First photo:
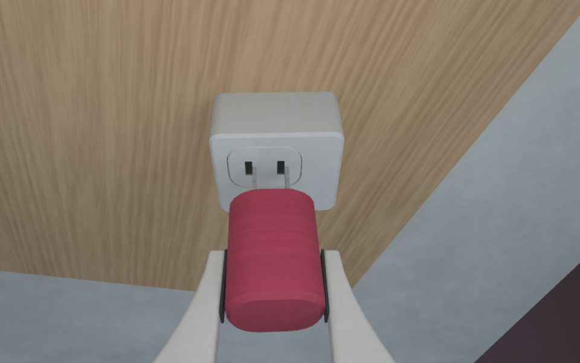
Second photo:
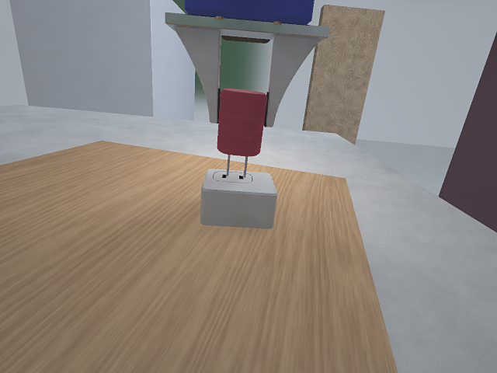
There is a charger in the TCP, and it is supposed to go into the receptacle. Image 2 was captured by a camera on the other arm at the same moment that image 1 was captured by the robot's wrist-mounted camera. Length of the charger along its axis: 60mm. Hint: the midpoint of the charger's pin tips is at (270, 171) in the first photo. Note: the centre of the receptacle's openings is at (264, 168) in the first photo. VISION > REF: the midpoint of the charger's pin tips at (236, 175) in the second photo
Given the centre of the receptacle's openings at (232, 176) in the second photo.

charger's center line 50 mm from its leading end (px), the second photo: (242, 106)
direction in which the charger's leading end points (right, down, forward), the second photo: [-0.11, 0.92, 0.38]
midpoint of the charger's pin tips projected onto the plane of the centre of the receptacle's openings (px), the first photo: (270, 168)
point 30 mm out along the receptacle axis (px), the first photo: (264, 229)
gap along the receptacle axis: 1 mm
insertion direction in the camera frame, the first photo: [-0.03, -0.75, 0.67]
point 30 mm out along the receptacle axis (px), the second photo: (235, 136)

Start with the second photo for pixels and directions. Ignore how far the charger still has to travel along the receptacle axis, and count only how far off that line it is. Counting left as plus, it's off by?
-2 mm

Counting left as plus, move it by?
2 mm
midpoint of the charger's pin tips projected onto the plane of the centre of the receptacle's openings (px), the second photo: (235, 177)

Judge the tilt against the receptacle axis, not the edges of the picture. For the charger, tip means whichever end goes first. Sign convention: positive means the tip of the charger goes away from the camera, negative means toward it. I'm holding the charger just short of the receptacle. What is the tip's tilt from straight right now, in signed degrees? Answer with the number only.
2
